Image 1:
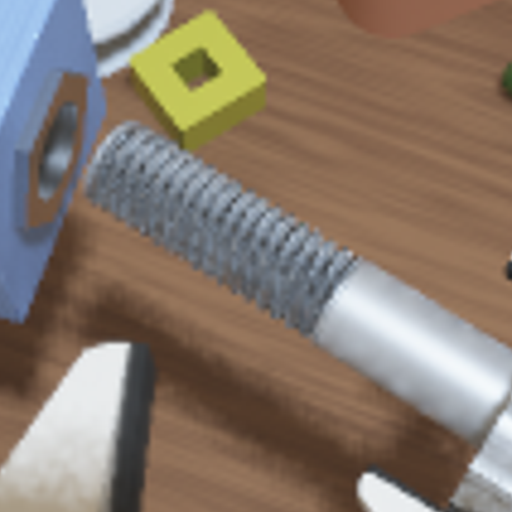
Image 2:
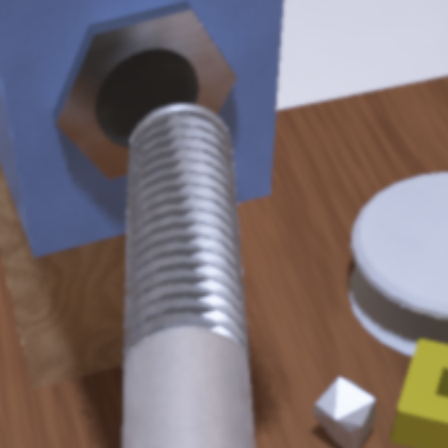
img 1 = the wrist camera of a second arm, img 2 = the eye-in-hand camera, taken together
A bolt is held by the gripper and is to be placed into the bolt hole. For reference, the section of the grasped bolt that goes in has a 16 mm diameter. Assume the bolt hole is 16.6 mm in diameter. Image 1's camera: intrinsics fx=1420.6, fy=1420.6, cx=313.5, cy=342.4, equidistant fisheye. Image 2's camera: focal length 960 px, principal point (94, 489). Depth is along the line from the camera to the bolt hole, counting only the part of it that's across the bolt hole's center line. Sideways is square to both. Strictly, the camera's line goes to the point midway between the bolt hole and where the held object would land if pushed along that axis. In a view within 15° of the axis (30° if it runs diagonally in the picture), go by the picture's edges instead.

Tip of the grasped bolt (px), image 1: (110, 159)
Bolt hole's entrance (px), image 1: (58, 150)
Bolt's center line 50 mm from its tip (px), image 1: (369, 320)
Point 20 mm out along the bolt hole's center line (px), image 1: (175, 181)
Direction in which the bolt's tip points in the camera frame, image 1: [-0.83, -0.53, 0.18]
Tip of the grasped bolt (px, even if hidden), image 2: (180, 147)
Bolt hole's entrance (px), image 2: (147, 100)
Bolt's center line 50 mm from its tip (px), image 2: (187, 402)
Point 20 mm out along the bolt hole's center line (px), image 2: (189, 180)
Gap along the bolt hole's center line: 7.8 mm
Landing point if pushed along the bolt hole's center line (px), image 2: (164, 118)
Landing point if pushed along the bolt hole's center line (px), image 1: (66, 147)
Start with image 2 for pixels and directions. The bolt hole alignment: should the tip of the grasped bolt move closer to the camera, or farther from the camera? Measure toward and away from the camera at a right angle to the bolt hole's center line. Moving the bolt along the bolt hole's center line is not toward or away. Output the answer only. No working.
Closer
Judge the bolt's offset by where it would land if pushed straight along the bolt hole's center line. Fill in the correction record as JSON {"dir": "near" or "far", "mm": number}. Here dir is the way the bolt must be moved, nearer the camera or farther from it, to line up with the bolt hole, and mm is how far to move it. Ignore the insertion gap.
{"dir": "near", "mm": 4.5}
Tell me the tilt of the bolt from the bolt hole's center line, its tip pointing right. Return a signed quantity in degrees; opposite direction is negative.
16
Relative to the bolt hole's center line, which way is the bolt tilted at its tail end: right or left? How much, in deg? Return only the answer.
Left, 16 deg
